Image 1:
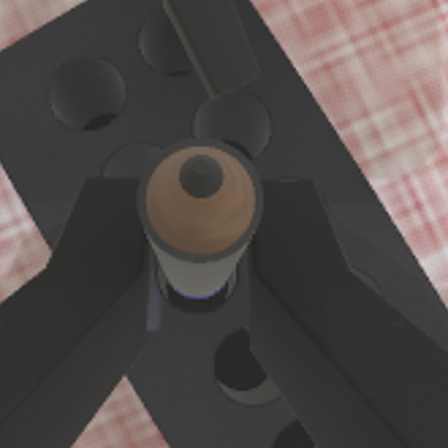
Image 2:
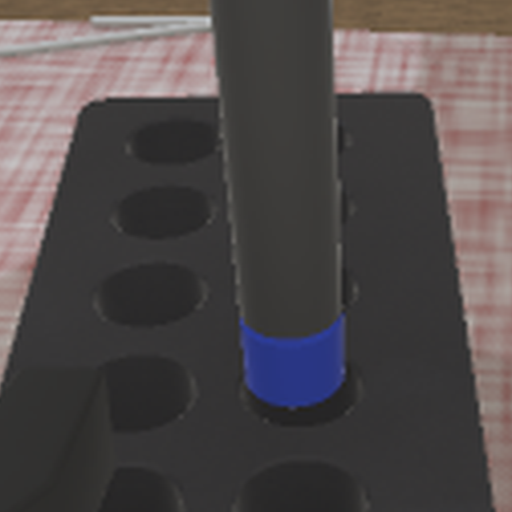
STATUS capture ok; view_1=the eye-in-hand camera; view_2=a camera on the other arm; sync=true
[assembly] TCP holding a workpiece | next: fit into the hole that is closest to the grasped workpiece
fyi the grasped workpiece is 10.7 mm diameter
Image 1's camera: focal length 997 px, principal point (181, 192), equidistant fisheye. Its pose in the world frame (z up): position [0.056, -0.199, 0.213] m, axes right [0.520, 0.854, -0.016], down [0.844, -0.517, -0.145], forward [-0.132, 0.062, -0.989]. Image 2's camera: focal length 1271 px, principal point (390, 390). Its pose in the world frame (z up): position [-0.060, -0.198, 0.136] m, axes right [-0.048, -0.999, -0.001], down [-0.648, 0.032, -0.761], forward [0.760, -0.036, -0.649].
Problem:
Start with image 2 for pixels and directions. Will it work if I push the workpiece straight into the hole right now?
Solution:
Yes. It's lined up and straight, so guide it straight in.
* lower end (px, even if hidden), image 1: (197, 267)
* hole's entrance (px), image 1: (197, 273)
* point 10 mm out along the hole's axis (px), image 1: (197, 269)
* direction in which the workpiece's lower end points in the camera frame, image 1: [0.01, 0.14, 0.99]
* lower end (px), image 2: (295, 381)
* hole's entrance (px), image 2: (301, 384)
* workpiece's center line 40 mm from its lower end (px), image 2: (273, 34)
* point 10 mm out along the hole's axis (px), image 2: (297, 311)
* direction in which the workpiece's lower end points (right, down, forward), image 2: [0.00, 0.76, 0.65]
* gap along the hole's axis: 1.1 mm
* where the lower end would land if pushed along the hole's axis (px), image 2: (296, 388)
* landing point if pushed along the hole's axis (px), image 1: (197, 267)
